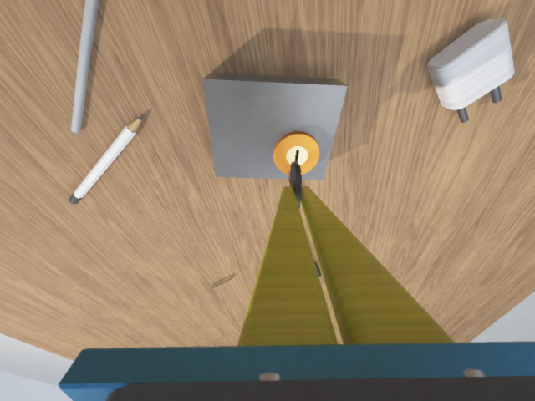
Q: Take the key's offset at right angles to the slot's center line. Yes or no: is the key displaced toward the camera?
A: No
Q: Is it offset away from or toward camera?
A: Away
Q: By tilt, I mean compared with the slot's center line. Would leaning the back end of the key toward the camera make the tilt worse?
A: Yes
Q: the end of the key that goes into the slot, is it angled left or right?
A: left
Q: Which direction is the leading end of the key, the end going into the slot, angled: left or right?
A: left
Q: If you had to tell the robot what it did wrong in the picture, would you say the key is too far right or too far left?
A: I'd say it's too far left.
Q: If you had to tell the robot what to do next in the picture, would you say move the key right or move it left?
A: I'd say move it right.
